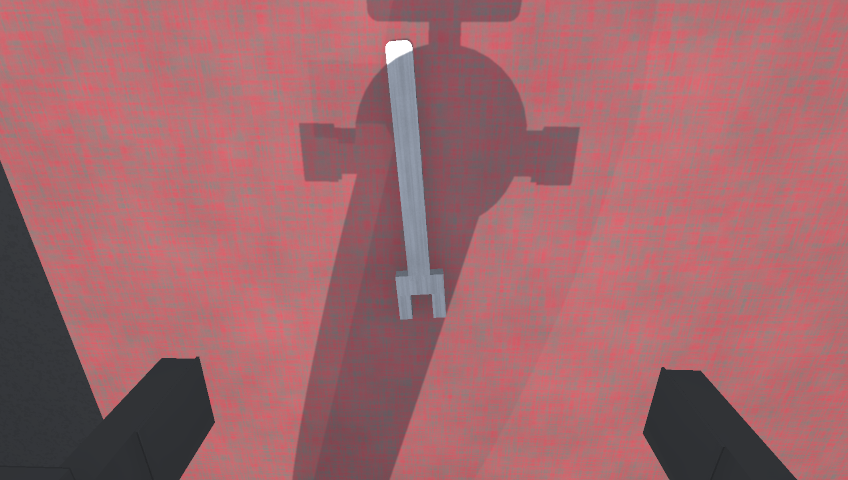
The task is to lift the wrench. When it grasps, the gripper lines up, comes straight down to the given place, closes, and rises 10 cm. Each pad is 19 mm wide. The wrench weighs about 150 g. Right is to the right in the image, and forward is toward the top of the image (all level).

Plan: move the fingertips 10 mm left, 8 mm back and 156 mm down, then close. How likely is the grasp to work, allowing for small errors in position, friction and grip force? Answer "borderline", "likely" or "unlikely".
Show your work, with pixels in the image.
Open fingertips: (328, 207) and (498, 210)
Their height above the table: 5 mm
Way in: clear.
The fingers overlap it by 3 mm from their tips.
Width at the pads: 14 mm
Once gripped, the pads press on it head-on.
Weight: about 150 g
Center of mass: (413, 208), 0 mm horizontally from the middle of where it's gripped
The pads can hold that.
Answer: likely

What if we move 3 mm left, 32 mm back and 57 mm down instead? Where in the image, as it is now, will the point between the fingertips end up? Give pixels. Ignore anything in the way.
(421, 352)

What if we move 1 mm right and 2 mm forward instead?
(431, 387)

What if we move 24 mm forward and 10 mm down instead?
(428, 277)

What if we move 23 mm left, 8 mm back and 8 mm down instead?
(333, 393)

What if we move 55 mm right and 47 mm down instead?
(600, 292)

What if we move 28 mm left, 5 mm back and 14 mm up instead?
(284, 465)

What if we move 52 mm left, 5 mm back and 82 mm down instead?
(303, 256)
